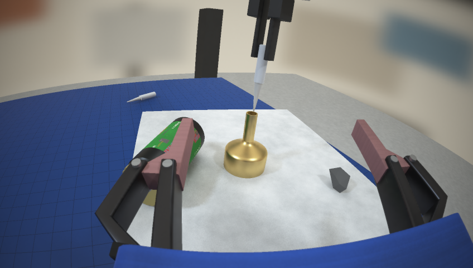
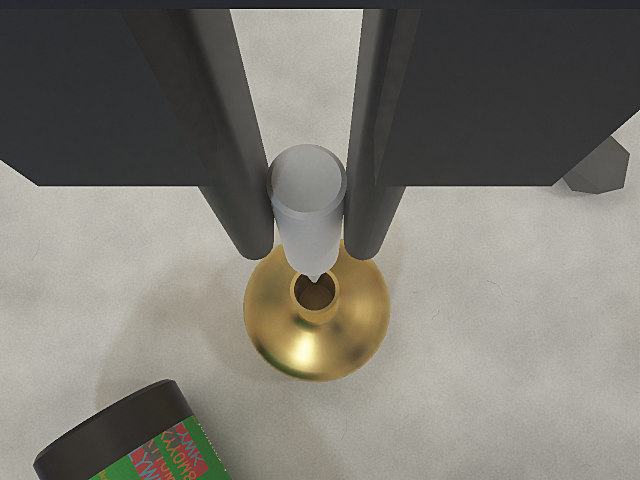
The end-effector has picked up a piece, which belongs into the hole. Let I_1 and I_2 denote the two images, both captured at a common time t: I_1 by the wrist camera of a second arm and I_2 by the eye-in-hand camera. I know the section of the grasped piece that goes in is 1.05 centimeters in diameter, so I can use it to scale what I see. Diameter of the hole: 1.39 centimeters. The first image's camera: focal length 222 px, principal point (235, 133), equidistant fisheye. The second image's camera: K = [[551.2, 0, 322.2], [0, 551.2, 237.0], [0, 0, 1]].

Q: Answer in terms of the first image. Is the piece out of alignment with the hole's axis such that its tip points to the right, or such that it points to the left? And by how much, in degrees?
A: left, 1.6°

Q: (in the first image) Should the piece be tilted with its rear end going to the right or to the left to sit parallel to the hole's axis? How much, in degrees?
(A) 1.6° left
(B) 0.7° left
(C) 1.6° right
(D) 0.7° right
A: A

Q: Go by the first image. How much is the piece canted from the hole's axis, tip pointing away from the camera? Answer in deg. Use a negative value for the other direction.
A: -2.0

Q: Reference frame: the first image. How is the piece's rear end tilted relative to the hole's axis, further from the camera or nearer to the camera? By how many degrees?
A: further, 2.0°

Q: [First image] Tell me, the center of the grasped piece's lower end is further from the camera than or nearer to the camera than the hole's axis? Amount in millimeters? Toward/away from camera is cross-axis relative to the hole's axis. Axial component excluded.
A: further, 2.5 mm
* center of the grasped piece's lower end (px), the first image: (253, 111)
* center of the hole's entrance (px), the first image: (252, 113)
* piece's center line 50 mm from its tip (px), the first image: (259, 75)
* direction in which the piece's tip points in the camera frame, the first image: [-0.14, 0.90, 0.42]
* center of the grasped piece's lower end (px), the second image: (314, 279)
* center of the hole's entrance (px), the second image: (314, 289)
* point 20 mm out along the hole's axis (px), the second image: (313, 281)
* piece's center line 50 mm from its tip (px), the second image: (311, 241)
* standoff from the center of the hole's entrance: 2.6 mm
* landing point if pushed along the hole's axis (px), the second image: (314, 280)
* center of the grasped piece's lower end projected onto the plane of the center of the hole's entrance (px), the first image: (253, 112)
